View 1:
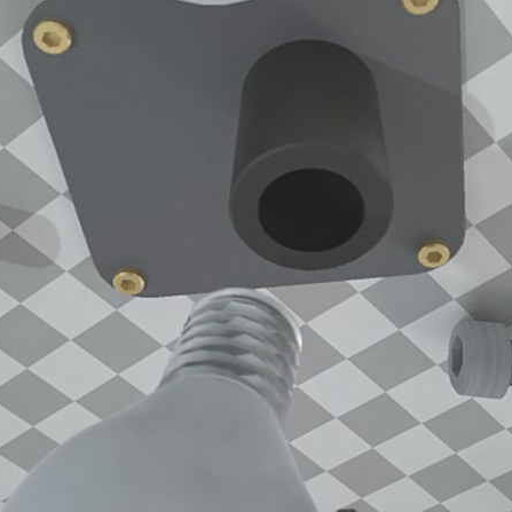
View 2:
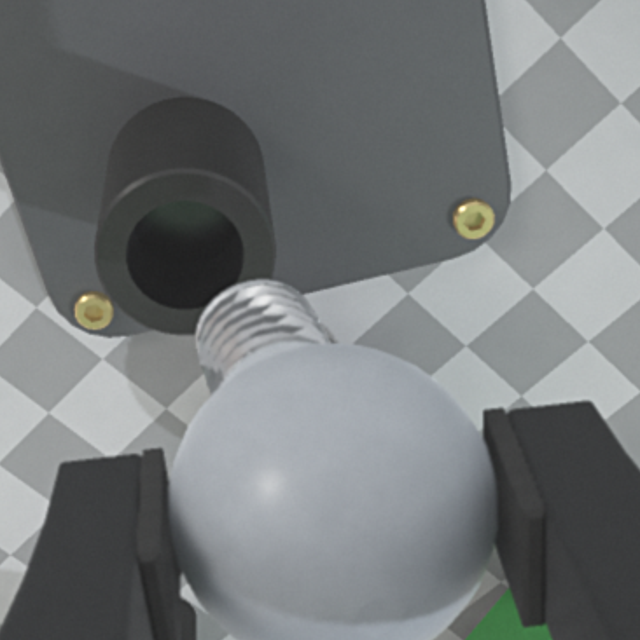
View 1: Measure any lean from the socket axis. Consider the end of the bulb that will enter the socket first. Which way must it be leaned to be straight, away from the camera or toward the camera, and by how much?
Toward the camera, 4°

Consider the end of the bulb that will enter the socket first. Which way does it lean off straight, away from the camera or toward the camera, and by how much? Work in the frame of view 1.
Away from the camera, 4°

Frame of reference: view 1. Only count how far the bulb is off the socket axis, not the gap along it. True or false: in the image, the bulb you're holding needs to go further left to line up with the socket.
False

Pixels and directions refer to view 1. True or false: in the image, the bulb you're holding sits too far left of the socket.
True

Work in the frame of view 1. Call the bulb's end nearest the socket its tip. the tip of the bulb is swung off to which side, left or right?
right

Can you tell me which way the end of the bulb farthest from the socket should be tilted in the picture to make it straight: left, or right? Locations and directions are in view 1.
Right

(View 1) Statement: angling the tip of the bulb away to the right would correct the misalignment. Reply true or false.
false
